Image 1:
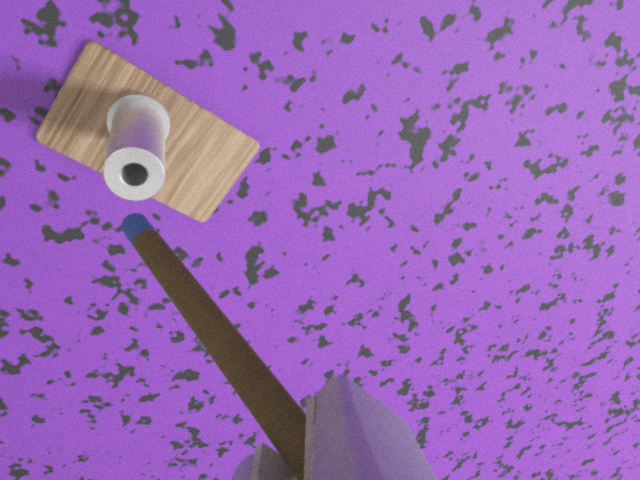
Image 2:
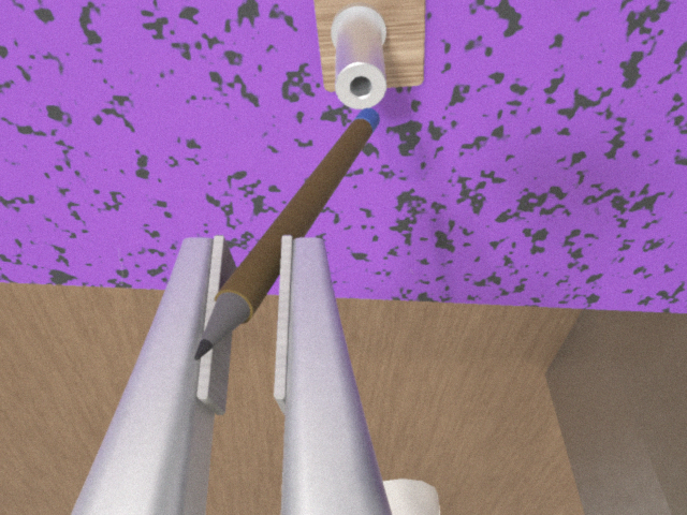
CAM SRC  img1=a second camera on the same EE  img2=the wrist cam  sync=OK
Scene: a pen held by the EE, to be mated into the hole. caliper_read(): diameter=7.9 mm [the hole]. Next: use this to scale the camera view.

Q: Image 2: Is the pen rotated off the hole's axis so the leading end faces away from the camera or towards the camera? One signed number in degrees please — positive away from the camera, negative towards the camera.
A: 14.8
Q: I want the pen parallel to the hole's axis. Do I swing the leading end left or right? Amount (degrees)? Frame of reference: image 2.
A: 14.2° left
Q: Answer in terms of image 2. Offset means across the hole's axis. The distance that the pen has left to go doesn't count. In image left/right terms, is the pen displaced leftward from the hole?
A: No
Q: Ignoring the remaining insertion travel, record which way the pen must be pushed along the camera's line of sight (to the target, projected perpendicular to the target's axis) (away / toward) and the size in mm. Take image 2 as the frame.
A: Away, 2.0 mm
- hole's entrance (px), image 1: [134, 175]
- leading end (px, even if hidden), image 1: [133, 223]
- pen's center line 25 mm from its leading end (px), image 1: [165, 266]
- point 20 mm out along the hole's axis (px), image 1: [131, 207]
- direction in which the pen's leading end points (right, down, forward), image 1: [-0.56, -0.44, 0.70]
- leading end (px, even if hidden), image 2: [369, 117]
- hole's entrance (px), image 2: [360, 87]
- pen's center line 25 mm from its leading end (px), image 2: [349, 145]
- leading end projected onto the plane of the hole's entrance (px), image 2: [367, 81]
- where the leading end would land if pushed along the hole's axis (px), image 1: [136, 184]
